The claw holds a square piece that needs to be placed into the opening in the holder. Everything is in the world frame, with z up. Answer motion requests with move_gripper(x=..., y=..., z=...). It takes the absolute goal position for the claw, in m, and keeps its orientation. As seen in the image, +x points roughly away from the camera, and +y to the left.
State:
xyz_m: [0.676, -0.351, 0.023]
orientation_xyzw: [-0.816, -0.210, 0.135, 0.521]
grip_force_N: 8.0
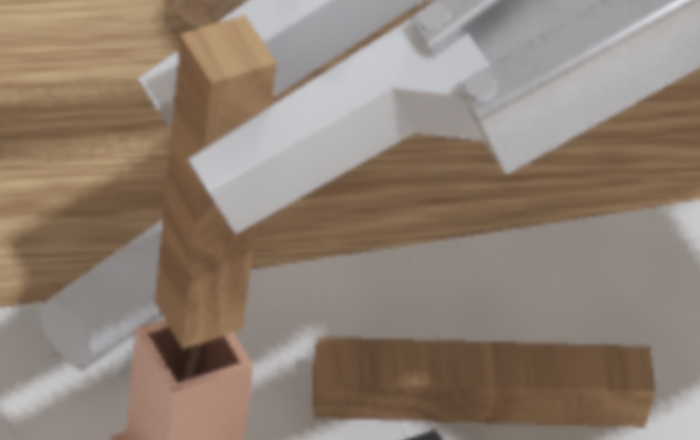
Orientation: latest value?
[-0.816, -0.210, 0.135, 0.521]

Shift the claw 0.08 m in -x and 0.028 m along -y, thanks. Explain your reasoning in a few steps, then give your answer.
Now at [0.676, -0.351, 0.023]
Move by [-0.080, -0.028, 0.000]
x: 0.676 - 0.080 = 0.596
y: -0.351 - 0.028 = -0.379
z: 0.023 + 0.000 = 0.023
Answer: move_gripper(x=0.596, y=-0.379, z=0.023)
